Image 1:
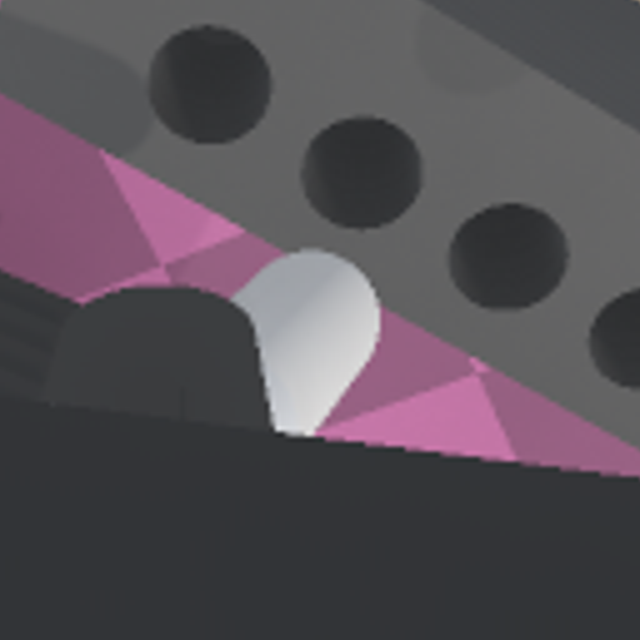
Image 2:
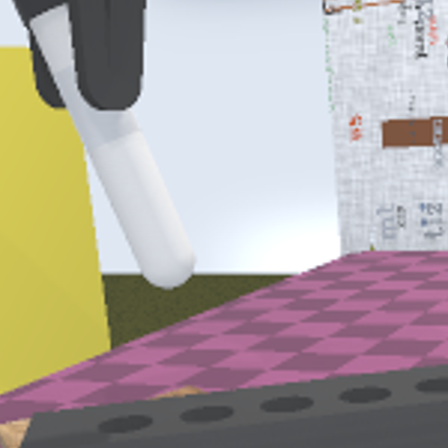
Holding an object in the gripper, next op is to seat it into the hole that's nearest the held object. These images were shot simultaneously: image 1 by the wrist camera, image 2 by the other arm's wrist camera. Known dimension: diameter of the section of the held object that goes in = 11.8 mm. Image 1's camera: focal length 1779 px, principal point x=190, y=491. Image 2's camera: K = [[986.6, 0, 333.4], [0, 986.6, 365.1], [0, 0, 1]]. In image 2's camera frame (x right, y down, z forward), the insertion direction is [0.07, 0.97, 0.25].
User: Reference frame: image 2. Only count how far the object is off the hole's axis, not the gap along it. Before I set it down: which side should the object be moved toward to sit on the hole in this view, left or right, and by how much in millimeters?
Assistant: Right, 3.1 millimeters
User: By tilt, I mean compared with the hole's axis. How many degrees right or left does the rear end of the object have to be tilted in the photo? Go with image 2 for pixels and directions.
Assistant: 17° right.
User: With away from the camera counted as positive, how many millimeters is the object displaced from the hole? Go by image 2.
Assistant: -1.0 mm
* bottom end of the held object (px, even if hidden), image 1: x=326, y=302
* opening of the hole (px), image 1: x=361, y=174
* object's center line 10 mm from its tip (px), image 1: x=296, y=335
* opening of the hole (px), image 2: x=207, y=414
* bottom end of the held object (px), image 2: x=178, y=285
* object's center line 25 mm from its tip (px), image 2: x=128, y=173
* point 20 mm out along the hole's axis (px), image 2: x=197, y=325
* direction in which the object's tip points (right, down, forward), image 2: [0.37, 0.90, 0.24]
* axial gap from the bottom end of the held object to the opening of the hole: 29.3 mm
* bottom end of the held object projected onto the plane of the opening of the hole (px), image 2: x=193, y=417
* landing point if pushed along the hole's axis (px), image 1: x=331, y=166
